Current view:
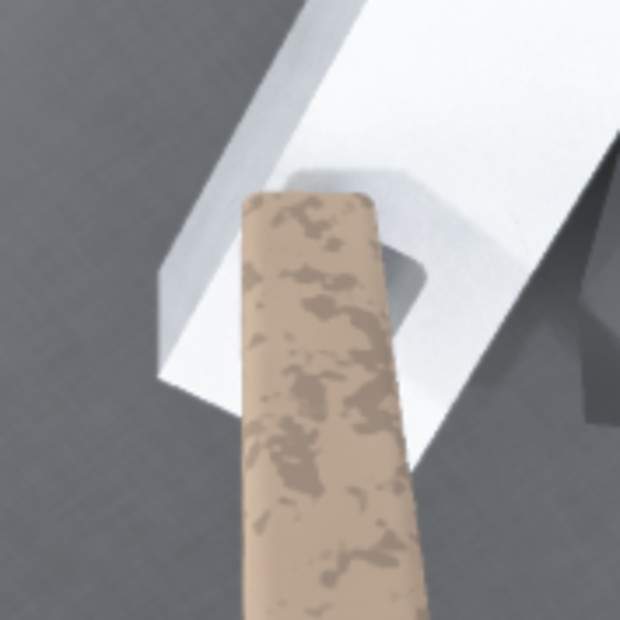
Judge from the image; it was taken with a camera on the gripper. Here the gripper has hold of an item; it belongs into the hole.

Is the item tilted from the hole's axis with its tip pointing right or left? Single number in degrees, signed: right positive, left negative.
7.0
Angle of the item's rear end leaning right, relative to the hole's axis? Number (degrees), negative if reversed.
-7.0
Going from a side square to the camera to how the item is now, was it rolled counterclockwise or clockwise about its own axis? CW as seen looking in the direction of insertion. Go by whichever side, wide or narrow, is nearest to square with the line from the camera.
Clockwise
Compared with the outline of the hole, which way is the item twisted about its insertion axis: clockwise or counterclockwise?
It's twisted counterclockwise.
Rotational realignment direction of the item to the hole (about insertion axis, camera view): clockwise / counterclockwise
clockwise
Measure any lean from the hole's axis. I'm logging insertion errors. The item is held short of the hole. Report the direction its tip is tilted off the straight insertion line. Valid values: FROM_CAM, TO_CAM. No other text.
TO_CAM
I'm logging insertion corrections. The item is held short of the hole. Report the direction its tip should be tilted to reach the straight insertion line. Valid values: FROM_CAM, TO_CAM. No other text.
FROM_CAM
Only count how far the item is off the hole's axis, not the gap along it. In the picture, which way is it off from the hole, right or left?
left
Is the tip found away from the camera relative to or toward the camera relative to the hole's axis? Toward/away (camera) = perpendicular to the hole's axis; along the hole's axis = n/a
Toward
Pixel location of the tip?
(306, 244)
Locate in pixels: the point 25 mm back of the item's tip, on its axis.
(317, 403)
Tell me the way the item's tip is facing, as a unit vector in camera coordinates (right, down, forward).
[0.02, -0.55, 0.84]
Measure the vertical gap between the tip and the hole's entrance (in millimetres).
8.6
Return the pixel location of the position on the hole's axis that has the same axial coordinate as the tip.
(356, 323)
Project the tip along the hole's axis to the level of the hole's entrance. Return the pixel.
(300, 219)
